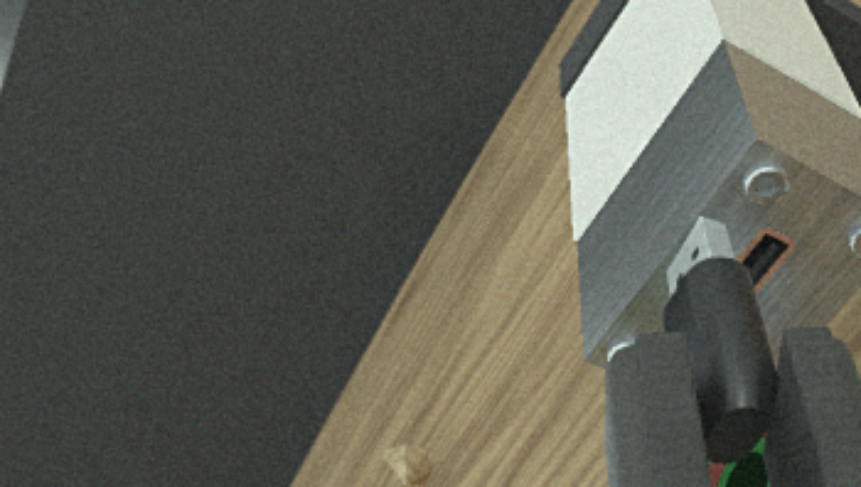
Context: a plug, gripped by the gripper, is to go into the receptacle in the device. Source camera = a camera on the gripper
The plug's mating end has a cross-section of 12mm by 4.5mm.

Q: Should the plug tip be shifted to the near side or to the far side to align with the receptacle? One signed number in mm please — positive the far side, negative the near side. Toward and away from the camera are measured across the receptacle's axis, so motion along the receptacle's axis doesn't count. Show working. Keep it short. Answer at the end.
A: Tip at (695, 248), receptacle at (755, 265)
Gap along the axis ≈ 4.3 mm
Pushed straight in, it lands at (692, 232)
Its miss has a component of 46.6 px to the near side
Scale that way ≈ 4.93 px/mm
Offset = 46.6 / 4.93 = 9.5 mm
So: 9.5
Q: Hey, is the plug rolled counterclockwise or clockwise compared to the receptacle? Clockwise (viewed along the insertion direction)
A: counterclockwise
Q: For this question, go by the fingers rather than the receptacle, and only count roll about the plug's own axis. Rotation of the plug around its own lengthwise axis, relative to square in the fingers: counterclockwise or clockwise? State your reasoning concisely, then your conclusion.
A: Across its tip, its midline runs from (682, 244) to (708, 253)
Square in the fingers, that would run from (681, 249) to (709, 248)
So it's rolled about 24° clockwise
So: clockwise
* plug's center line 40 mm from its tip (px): (735, 435)
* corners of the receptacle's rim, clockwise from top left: (765, 232), (790, 244), (745, 297), (721, 286)
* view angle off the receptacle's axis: 39°
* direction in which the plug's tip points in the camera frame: [-0.05, -0.64, 0.77]
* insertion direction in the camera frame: [-0.03, -0.63, 0.77]
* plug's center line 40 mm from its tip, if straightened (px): (731, 434)
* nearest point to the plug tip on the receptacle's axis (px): (759, 281)
